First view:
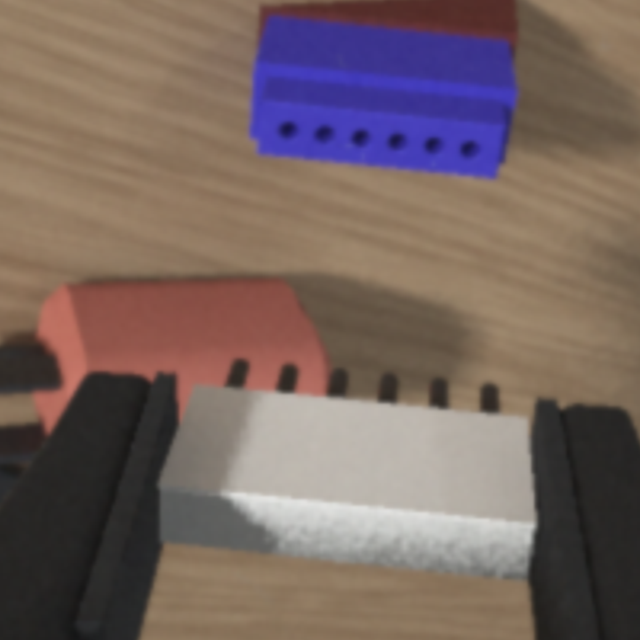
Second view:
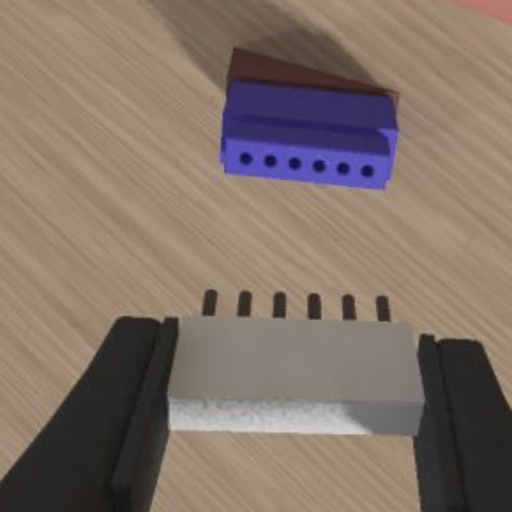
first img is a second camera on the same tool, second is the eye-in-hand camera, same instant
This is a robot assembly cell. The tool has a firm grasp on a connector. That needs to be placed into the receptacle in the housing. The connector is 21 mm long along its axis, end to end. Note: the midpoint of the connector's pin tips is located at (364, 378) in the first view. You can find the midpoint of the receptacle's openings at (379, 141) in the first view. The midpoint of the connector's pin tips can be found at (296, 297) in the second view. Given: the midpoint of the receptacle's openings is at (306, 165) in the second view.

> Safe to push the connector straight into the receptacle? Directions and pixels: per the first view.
Not yet. Tilt the connector's rear end 3° right and 4° away from the camera, pivoting on its leading end. Roll it 2° clockwise, as seen from its rear end. Move the connector 2.3 mm toward the camera. Then guide it straight in.
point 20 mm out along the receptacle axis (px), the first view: (375, 221)
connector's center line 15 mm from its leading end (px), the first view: (350, 485)
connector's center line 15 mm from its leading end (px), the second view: (296, 379)
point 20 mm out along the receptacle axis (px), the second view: (302, 218)
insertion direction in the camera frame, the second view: [0.02, -0.38, 0.92]
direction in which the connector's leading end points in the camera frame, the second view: [-0.02, -0.45, 0.89]
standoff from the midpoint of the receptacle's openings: 45.0 mm
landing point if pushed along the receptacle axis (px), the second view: (307, 155)
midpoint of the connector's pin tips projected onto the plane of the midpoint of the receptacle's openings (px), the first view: (377, 156)
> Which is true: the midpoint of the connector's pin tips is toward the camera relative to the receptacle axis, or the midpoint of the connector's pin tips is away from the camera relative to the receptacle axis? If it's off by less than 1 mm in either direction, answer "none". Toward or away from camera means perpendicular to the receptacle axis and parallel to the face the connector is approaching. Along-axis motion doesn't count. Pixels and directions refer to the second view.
toward
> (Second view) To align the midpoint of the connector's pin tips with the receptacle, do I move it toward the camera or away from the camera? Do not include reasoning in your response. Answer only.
away
